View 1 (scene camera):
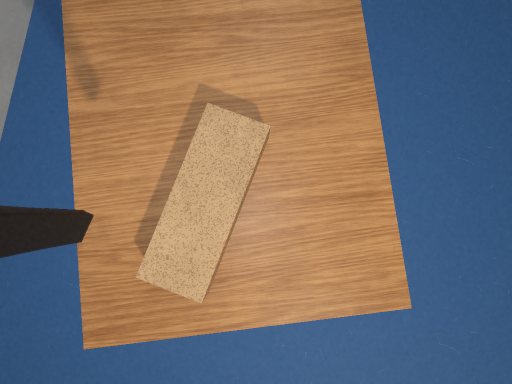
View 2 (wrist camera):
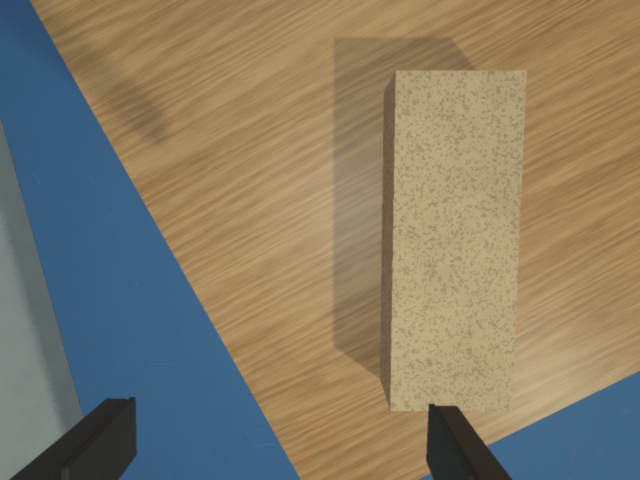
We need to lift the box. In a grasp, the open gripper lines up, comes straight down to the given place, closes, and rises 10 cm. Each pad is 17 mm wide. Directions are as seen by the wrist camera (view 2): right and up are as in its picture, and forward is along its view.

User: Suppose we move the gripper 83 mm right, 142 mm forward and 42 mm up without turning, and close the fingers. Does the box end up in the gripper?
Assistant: Yes.

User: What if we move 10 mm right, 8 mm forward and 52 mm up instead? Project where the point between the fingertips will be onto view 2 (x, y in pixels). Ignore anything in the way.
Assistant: (316, 246)

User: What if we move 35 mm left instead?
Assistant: (160, 428)

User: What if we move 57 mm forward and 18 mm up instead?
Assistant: (294, 326)

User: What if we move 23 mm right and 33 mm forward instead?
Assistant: (352, 388)
